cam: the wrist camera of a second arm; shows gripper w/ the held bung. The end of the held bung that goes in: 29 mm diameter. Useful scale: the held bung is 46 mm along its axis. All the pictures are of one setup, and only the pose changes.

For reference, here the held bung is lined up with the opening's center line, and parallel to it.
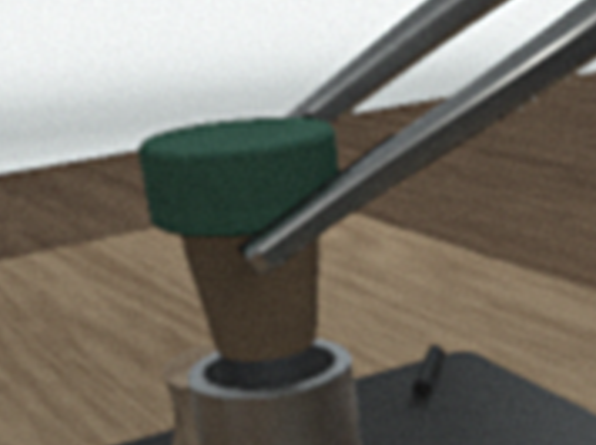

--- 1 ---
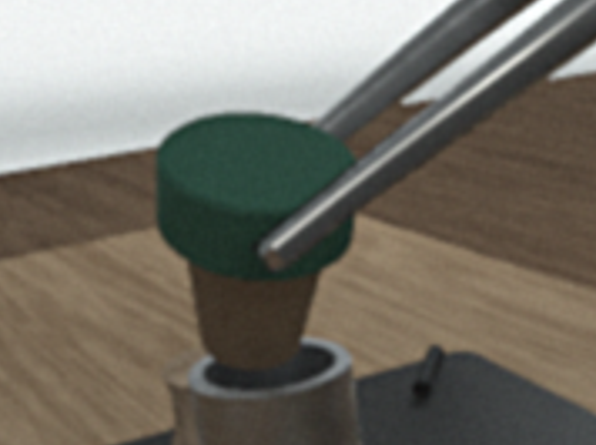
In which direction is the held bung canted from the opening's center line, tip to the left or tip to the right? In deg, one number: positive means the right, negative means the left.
-9

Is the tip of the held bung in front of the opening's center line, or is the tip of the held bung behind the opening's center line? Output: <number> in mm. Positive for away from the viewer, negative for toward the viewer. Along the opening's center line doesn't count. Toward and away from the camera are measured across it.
5.0
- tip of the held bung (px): [251, 338]
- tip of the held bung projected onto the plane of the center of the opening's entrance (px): [254, 359]
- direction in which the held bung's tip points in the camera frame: [-0.17, 0.75, 0.64]

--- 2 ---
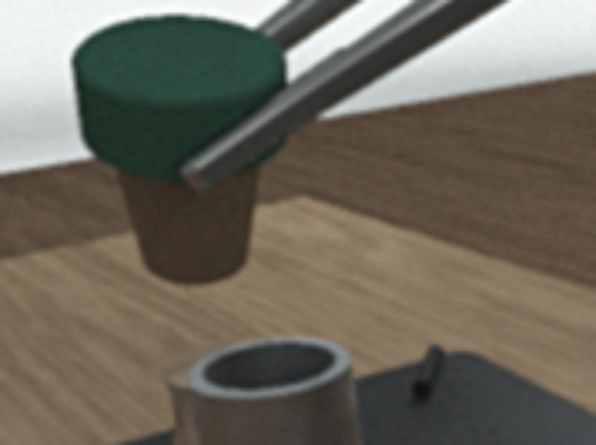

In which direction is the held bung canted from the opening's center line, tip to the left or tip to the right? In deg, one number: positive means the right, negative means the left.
-5

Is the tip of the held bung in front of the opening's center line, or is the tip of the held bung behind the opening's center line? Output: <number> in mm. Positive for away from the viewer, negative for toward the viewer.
4.4
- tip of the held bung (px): [195, 256]
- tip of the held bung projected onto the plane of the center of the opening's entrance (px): [213, 366]
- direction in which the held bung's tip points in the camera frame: [-0.10, 0.76, 0.65]

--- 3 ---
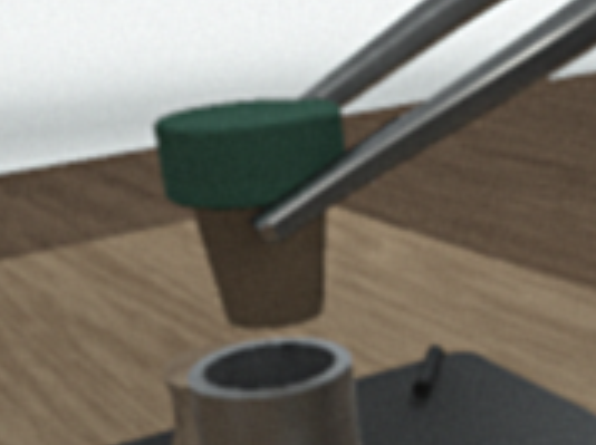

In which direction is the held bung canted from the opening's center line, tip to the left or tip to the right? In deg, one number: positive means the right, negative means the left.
0

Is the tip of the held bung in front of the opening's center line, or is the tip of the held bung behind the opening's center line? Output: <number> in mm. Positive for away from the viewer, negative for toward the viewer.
13.4
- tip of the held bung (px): [275, 313]
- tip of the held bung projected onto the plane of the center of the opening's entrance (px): [279, 343]
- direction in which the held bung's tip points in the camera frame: [0.06, 0.92, 0.39]

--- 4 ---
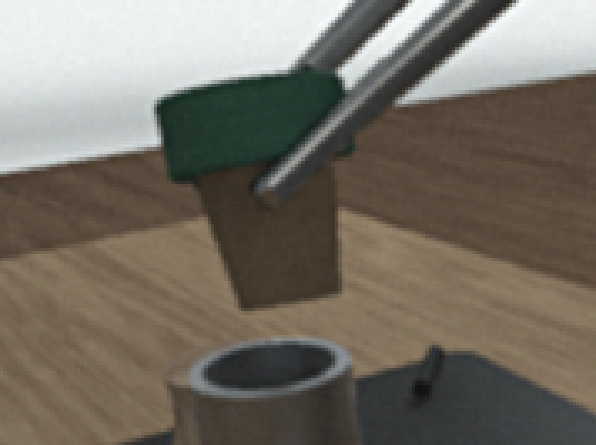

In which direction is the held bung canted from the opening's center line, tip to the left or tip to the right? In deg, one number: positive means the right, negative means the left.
4
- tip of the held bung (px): [291, 302]
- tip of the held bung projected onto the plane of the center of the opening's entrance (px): [299, 362]
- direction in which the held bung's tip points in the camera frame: [0.17, 0.97, 0.16]

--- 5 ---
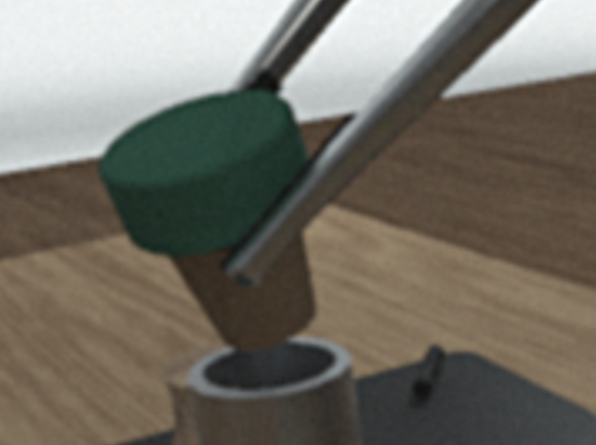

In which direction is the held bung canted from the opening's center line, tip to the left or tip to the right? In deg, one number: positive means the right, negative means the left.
12

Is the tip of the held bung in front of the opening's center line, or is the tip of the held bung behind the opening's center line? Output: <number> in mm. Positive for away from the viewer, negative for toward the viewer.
2.6
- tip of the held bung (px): [268, 320]
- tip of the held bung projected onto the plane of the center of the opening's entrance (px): [274, 360]
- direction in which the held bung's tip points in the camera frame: [0.21, 0.77, 0.61]

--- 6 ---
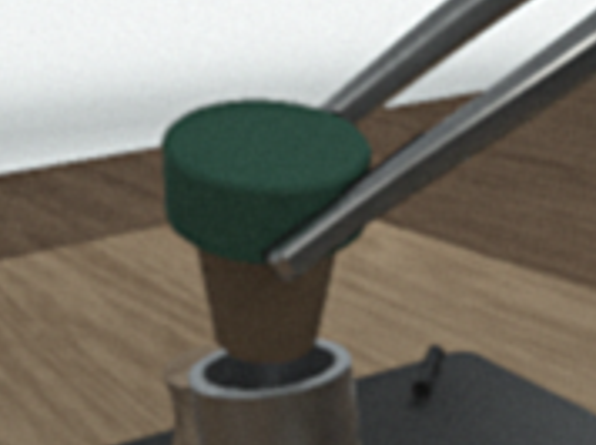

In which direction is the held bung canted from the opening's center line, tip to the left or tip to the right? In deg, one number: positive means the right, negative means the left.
-7

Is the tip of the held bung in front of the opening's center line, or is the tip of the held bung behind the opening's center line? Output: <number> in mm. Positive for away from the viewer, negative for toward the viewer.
-2.6
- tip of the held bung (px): [266, 333]
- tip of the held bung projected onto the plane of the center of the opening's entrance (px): [271, 369]
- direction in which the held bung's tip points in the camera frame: [-0.12, 0.78, 0.61]
